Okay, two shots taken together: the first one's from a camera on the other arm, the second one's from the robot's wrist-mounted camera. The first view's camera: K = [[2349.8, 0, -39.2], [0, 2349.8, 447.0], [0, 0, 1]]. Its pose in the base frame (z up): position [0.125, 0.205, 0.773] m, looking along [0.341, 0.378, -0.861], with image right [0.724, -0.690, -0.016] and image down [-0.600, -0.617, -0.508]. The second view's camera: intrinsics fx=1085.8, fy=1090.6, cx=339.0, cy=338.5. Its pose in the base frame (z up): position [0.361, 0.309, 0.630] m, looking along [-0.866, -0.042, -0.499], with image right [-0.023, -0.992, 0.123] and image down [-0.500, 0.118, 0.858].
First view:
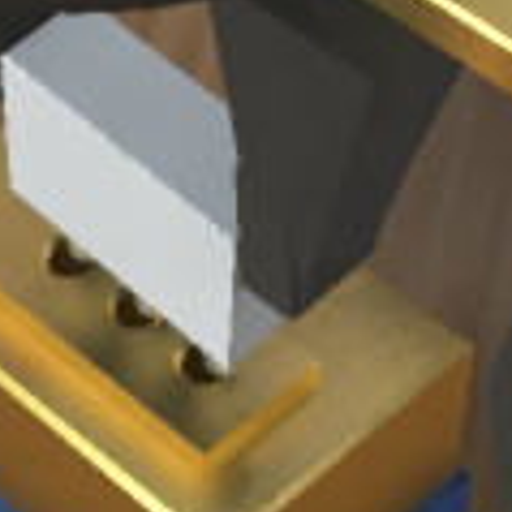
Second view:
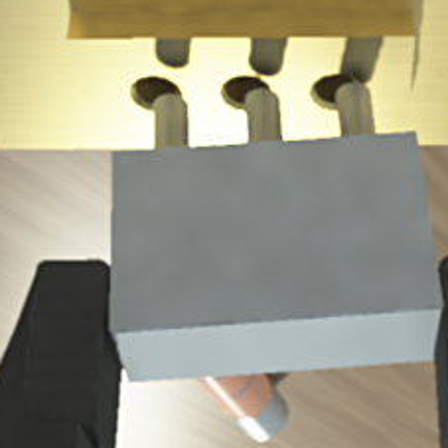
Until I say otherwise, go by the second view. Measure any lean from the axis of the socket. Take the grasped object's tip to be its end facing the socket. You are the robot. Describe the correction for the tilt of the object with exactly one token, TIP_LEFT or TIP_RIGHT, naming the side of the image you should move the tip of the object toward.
TIP_RIGHT
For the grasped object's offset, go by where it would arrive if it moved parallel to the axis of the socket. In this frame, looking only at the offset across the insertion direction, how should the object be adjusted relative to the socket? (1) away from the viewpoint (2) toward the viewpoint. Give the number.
1
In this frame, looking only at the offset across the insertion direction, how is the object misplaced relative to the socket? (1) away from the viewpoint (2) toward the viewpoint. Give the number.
2
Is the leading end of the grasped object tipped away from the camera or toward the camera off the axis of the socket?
toward
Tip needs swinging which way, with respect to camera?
Away from the camera.
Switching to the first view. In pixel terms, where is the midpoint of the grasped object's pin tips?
(154, 301)
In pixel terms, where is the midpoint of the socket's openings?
(135, 307)
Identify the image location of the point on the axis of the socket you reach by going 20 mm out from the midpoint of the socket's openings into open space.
(131, 202)
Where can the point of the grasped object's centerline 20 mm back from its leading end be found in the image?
(155, 204)
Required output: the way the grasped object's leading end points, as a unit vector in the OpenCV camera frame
[0.06, 0.51, 0.86]
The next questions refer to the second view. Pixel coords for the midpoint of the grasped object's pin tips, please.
(262, 100)
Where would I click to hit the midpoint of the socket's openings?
(246, 93)
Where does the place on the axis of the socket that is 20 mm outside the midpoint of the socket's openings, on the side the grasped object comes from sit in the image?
(242, 214)
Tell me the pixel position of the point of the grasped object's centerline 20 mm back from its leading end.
(271, 226)
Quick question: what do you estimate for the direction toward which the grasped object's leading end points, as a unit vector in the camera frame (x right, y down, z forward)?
[-0.09, -0.88, 0.47]
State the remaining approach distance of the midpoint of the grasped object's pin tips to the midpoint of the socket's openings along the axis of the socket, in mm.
2 mm
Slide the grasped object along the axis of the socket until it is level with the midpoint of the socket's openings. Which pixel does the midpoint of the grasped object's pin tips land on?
(262, 87)
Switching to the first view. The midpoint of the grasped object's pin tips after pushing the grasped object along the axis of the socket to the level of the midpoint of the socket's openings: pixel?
(154, 312)
